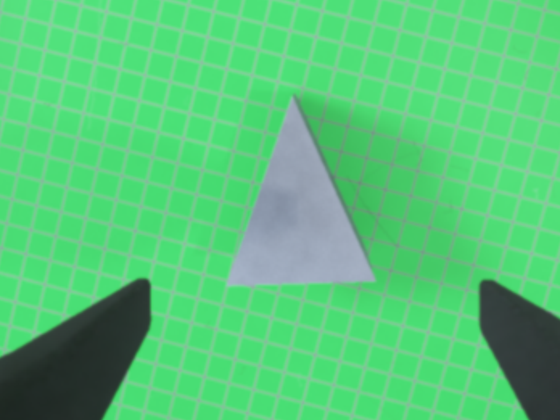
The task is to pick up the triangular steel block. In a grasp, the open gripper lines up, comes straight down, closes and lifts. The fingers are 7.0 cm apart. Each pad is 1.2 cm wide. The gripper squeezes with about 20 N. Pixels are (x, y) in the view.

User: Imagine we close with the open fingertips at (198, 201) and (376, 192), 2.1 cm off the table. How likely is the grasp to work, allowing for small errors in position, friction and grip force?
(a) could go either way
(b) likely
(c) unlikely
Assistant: a
